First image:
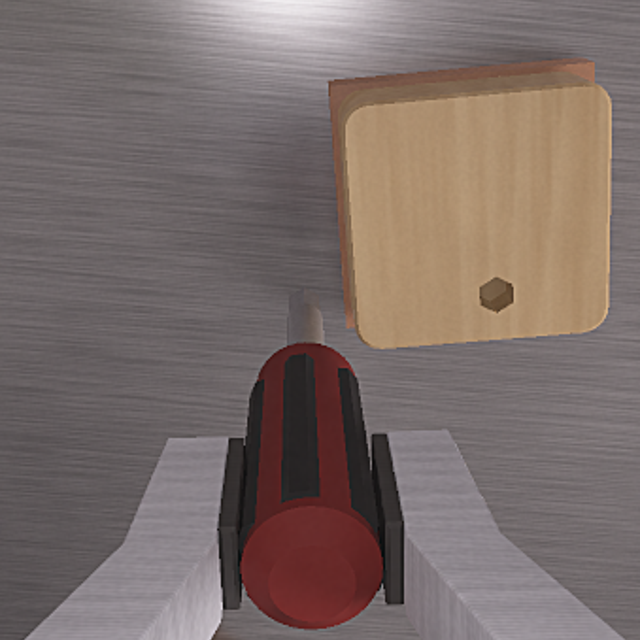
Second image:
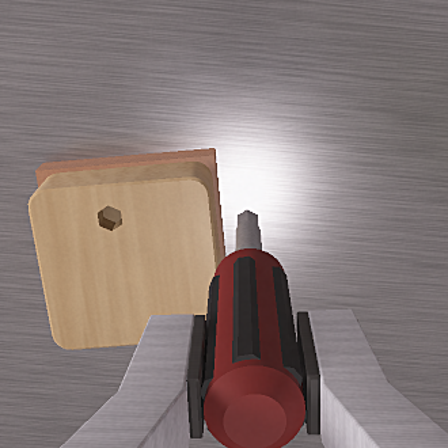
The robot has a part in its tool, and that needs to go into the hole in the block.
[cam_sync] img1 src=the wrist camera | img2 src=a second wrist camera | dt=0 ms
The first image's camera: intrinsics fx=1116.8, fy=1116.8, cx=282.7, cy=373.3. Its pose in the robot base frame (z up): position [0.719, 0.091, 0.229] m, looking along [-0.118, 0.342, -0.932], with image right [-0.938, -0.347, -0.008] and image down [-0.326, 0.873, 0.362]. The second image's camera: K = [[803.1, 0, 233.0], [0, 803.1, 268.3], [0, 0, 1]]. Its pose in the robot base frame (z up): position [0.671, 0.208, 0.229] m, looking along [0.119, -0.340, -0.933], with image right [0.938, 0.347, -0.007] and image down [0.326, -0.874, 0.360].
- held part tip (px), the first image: [304, 303]
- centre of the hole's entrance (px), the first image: [496, 294]
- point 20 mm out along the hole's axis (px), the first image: [516, 329]
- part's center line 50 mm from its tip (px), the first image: [307, 408]
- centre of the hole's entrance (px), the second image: [109, 218]
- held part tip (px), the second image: [247, 220]
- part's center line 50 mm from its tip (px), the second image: [250, 295]
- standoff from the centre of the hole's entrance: 3.3 mm
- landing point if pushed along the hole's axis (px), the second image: [247, 216]
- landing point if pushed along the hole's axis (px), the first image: [304, 297]
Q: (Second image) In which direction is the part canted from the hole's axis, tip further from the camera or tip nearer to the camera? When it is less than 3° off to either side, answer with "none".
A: none
